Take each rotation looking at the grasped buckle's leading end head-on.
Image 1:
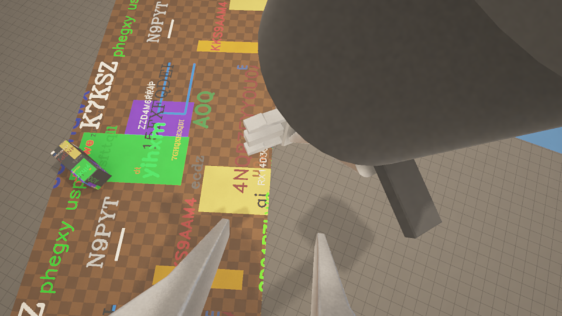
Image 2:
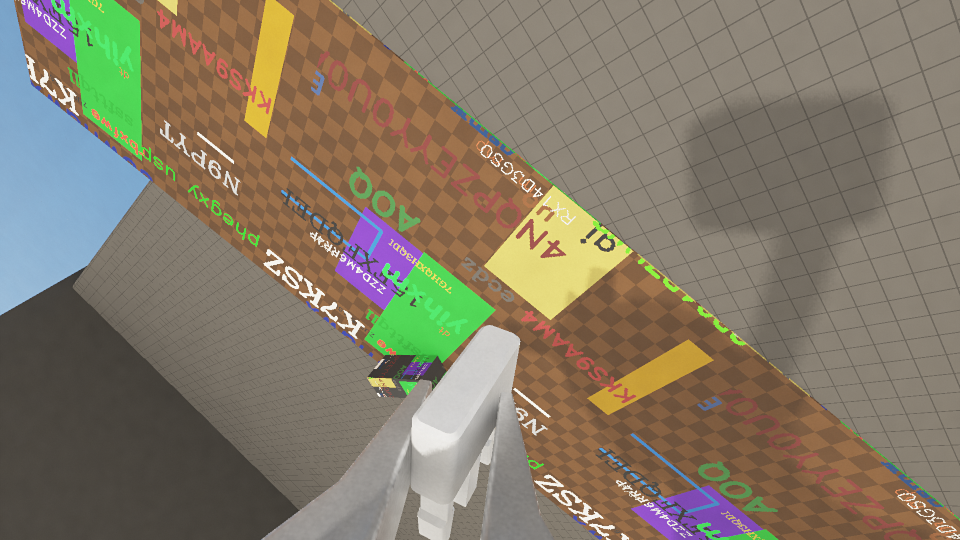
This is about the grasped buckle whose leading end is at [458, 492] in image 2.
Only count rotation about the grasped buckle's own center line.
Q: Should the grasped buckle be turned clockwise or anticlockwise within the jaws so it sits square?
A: clockwise
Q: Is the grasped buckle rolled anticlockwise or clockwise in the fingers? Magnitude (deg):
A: anticlockwise, 17 deg
